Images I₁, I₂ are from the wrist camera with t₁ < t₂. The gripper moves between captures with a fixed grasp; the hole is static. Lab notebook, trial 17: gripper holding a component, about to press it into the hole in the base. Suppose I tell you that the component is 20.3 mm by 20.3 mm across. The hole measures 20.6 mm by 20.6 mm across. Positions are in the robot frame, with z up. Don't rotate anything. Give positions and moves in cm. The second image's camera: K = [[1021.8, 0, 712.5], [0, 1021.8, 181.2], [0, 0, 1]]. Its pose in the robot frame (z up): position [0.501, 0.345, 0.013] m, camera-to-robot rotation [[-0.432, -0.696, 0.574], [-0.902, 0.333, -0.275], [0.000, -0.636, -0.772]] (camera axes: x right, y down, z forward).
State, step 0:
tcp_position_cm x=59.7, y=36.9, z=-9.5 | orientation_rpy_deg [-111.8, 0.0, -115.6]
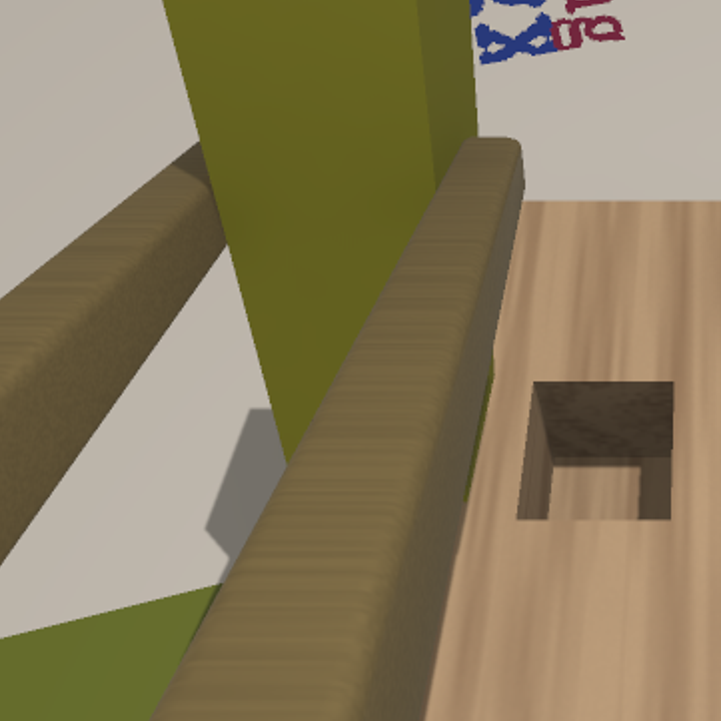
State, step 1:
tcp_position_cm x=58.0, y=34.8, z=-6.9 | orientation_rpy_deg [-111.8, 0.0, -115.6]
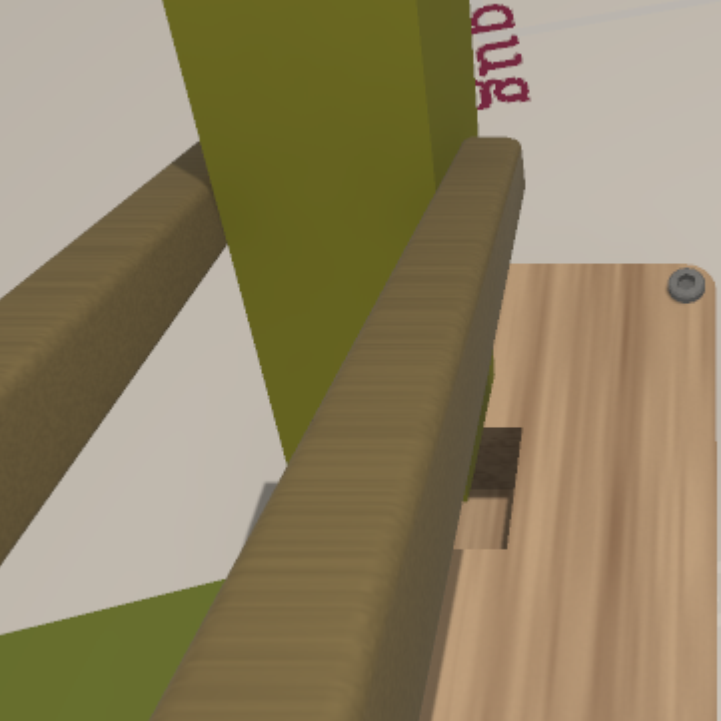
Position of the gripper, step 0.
x=59.7, y=36.9, z=-9.5

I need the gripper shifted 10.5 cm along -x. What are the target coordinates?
x=47.5, y=34.8, z=-6.9
